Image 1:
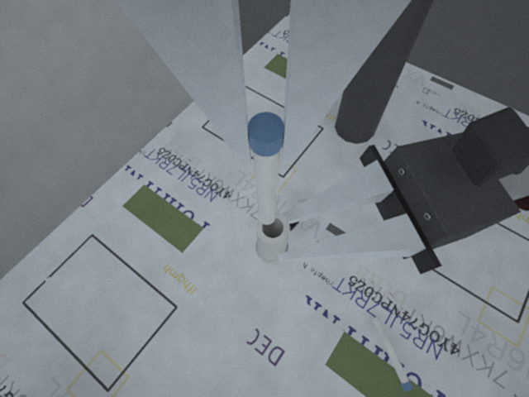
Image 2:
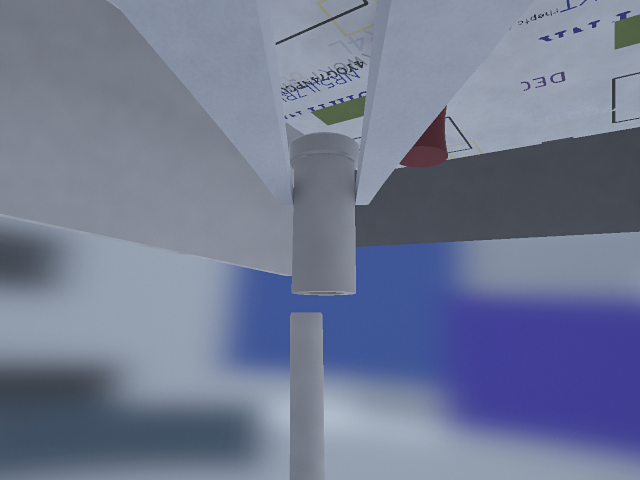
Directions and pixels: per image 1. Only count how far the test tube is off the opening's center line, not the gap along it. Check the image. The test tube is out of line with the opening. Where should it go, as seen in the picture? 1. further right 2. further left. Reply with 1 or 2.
1
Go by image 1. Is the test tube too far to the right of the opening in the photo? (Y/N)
N
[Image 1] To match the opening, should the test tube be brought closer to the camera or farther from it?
Closer
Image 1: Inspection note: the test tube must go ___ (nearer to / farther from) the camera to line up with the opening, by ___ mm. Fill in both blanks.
Nearer to, 4.2 mm
